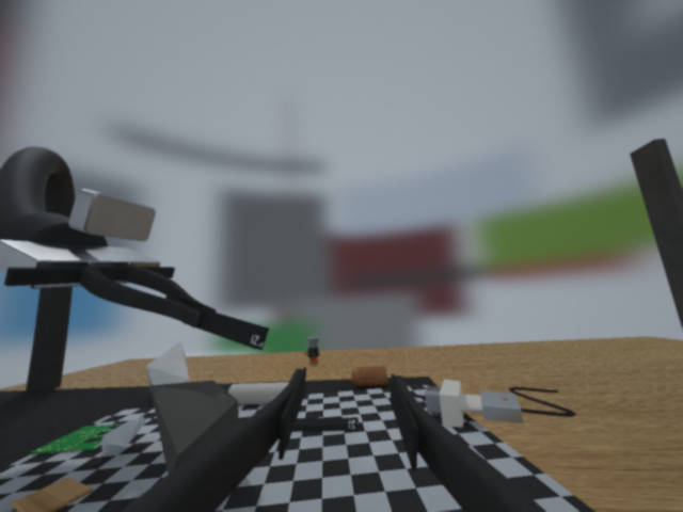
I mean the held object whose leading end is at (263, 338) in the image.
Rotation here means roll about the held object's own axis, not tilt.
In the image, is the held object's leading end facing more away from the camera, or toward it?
toward
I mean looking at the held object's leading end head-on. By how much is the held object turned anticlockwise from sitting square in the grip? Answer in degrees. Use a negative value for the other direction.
-17
